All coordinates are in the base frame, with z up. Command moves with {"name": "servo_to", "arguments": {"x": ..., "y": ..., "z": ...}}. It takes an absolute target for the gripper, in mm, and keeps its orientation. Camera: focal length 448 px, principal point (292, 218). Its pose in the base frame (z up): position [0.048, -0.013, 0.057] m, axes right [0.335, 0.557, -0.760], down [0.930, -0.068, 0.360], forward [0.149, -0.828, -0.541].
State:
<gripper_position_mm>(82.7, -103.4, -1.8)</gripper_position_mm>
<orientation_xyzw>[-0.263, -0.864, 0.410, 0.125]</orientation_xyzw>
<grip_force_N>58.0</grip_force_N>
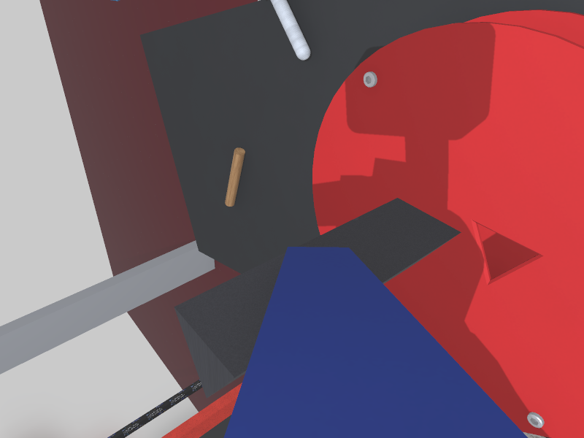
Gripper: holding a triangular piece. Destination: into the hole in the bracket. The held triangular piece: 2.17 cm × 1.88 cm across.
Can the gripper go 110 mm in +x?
{"name": "servo_to", "arguments": {"x": 192.7, "y": -103.4, "z": -1.8}}
